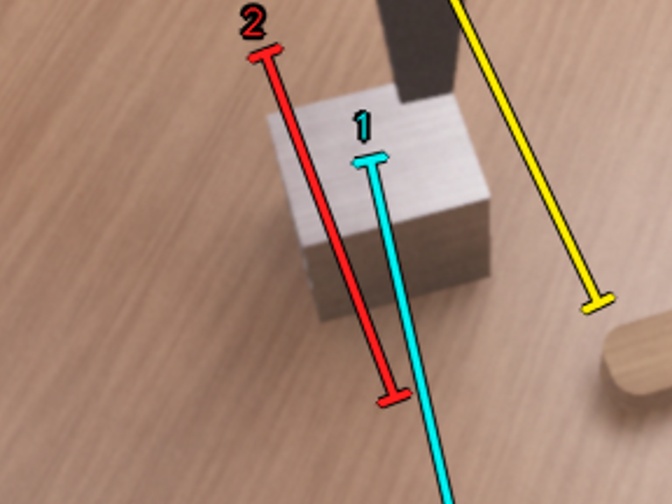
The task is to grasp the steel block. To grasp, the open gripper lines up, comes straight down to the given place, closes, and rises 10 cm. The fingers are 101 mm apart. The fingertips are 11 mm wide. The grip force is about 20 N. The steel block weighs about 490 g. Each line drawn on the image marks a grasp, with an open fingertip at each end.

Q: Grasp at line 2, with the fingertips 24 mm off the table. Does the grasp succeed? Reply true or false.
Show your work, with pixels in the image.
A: Open fingertips: [265, 53] and [394, 398]
Way in: clear.
The fingers overlap it by 14 mm from their tips.
Width at the pads: 37 mm
Once gripped, the pads press on it head-on.
Weight: about 490 g
Center of mass: [381, 198], 15 mm horizontally from the middle of where it's gripped
The pads can hold that.
Answer: true
